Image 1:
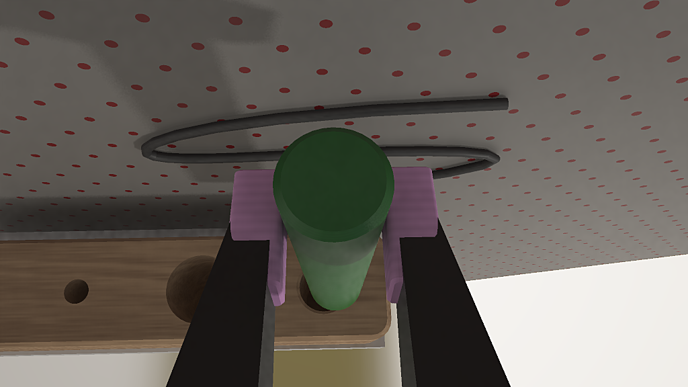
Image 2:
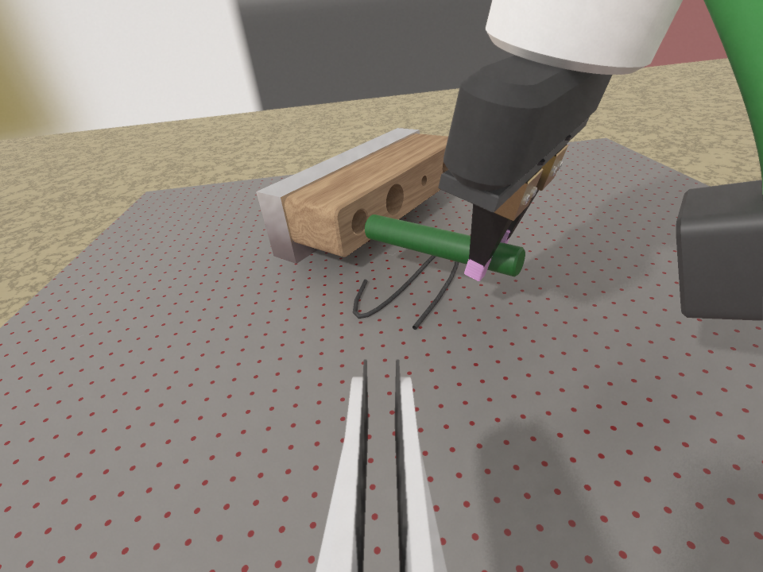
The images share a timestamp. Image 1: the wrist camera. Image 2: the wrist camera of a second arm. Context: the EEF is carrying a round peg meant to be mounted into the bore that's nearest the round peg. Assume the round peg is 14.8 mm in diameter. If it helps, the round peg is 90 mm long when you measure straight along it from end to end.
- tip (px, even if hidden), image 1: (335, 284)
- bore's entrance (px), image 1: (323, 286)
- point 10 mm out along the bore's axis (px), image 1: (322, 281)
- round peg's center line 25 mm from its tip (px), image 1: (335, 270)
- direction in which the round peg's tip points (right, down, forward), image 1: [-0.01, 0.31, 0.95]
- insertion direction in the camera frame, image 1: [-0.01, 0.31, 0.95]
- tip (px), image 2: (371, 226)
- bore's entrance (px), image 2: (360, 222)
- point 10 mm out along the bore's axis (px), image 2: (373, 225)
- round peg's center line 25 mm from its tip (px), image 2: (406, 234)
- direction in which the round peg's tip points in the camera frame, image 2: [-0.81, -0.27, 0.52]
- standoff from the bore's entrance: 11.4 mm
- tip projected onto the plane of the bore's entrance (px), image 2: (356, 222)
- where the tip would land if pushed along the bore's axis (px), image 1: (335, 289)

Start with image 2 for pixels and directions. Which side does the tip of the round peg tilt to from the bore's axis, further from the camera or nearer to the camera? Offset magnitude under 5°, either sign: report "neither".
neither

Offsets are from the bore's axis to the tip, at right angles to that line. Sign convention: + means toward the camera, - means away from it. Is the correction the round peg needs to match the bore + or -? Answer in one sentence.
The correction is -.

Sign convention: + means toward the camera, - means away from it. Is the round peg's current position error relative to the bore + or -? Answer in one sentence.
The error is +.
